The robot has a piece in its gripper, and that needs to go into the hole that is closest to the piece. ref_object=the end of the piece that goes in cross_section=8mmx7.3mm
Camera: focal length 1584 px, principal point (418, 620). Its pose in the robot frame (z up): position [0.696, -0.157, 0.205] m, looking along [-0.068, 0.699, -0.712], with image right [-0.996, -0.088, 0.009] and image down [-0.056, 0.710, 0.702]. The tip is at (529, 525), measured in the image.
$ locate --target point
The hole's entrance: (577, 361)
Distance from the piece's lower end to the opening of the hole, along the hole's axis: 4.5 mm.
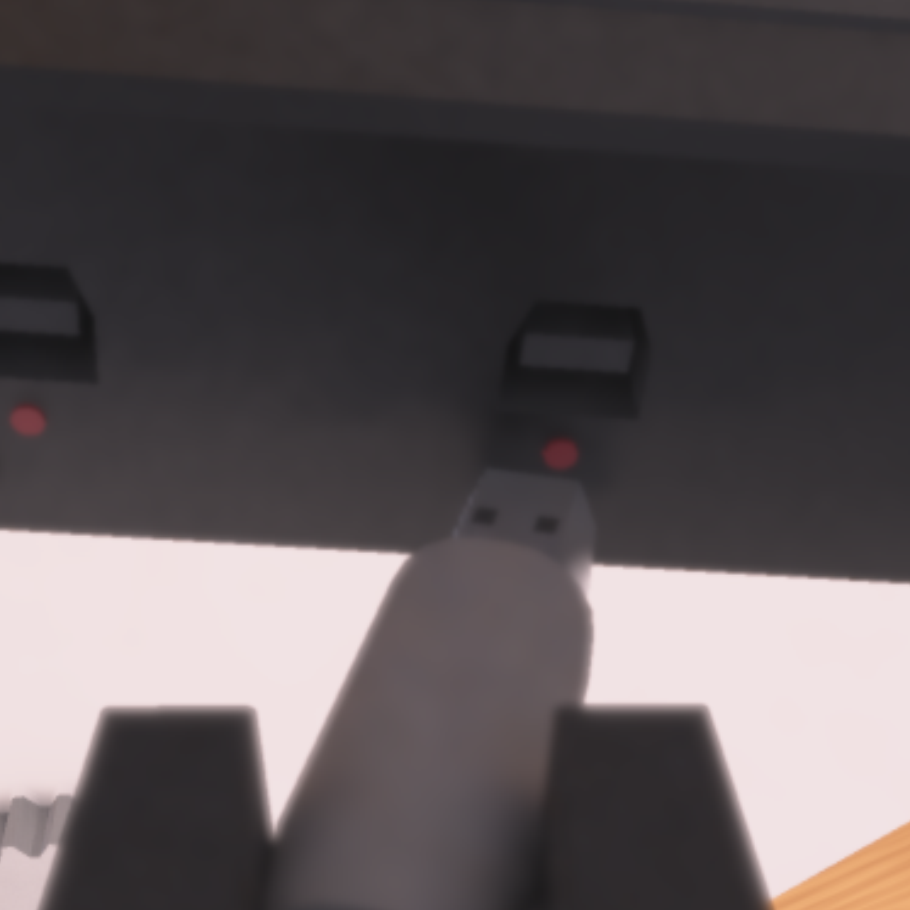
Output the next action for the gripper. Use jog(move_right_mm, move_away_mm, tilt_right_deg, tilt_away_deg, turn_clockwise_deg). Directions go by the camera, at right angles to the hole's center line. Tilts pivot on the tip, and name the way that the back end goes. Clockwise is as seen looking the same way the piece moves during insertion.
jog(3.9, -8.3, 12, 12, 5)
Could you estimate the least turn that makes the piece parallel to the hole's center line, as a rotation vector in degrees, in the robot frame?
[-9, -15, 0]
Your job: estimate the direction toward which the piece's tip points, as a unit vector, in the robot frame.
[-0.26, 0.15, -0.95]
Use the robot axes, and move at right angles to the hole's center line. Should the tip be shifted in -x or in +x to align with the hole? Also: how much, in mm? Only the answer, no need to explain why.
-x, 1.9 mm
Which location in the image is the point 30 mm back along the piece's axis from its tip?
(411, 857)
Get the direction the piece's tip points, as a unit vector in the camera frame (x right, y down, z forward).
[0.23, -0.55, 0.80]
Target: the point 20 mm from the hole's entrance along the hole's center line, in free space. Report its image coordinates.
(610, 597)
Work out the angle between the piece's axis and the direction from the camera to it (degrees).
32°
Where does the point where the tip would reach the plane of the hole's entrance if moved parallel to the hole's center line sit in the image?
(525, 477)
